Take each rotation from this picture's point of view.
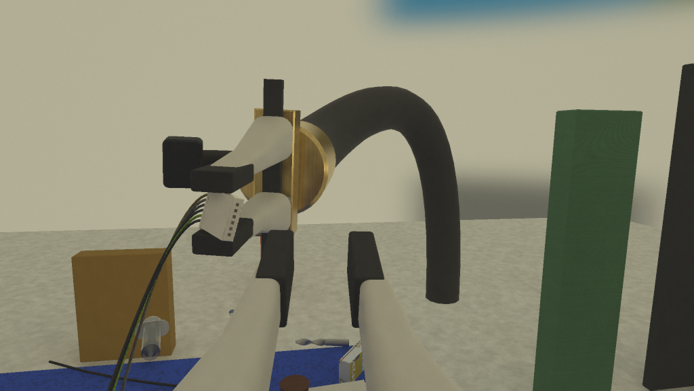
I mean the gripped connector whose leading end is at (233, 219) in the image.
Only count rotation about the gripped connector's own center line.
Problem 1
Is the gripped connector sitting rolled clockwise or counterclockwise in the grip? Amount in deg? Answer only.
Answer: 17 deg clockwise
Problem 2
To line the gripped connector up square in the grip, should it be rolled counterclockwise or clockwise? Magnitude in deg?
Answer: 17 deg counterclockwise
